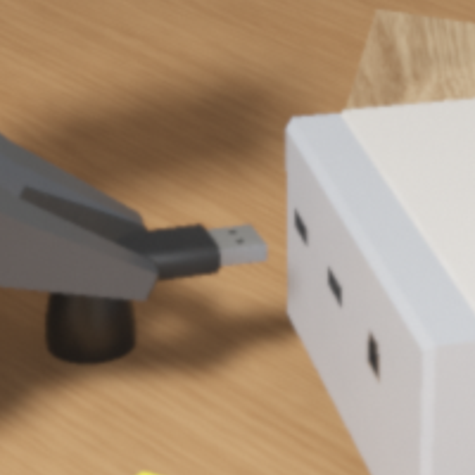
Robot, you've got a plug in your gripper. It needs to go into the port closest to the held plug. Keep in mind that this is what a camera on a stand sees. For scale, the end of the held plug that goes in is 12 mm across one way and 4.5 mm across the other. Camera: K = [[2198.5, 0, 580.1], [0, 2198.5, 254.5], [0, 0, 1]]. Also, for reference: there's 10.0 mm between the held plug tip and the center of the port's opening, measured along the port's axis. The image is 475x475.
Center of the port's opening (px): (300, 226)
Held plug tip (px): (259, 242)
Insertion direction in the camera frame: [0.94, -0.11, 0.33]
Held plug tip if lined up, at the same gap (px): (259, 231)
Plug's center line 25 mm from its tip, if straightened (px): (153, 253)
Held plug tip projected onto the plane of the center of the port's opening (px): (300, 237)
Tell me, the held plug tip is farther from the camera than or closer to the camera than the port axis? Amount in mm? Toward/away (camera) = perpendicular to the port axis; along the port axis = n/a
Hard to tell from this view: somewhere between 6 mm closer and 6 mm farther. A closer look or another angle would help.
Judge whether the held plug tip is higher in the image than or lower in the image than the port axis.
Lower
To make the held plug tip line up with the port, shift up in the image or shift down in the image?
Up
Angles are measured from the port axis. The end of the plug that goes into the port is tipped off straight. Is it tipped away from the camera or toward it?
away
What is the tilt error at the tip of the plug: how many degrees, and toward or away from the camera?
6.6° away from the camera
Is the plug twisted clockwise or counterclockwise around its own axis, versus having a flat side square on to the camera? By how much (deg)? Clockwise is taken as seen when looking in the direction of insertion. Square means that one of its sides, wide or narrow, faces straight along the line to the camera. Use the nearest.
Clockwise, 26.7°
